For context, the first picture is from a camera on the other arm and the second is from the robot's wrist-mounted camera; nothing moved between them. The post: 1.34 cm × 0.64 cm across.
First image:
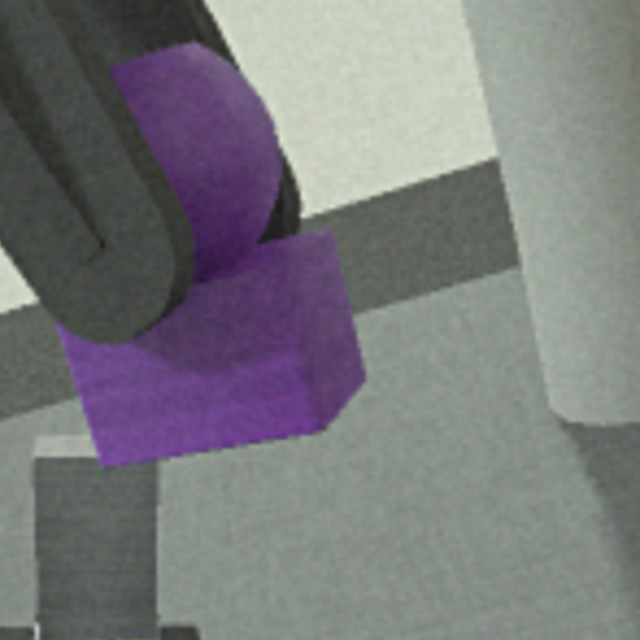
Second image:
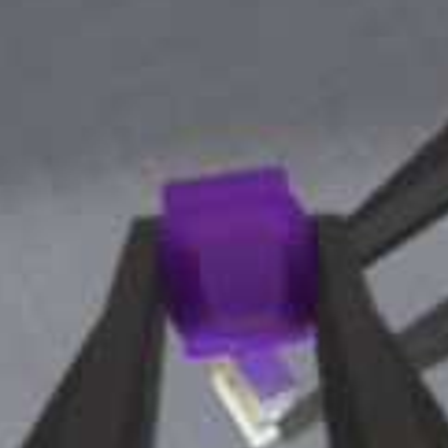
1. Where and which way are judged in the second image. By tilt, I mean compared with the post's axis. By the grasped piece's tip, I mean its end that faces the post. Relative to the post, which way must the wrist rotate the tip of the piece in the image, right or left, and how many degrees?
Right, 2 degrees

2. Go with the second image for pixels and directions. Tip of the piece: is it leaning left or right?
Left.

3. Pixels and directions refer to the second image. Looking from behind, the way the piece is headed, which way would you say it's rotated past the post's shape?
Clockwise.

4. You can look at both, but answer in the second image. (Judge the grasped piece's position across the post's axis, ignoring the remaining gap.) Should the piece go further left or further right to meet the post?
right

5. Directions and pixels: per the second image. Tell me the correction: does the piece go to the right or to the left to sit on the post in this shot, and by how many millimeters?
To the right, 3.8 millimeters

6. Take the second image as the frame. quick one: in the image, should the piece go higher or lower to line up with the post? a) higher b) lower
b

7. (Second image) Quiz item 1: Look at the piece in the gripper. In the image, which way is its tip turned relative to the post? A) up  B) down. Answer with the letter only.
A

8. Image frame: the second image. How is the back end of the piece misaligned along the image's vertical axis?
Tilted down

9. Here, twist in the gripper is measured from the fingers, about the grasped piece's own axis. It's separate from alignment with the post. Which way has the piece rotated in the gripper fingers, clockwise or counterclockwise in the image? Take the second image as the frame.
Counterclockwise
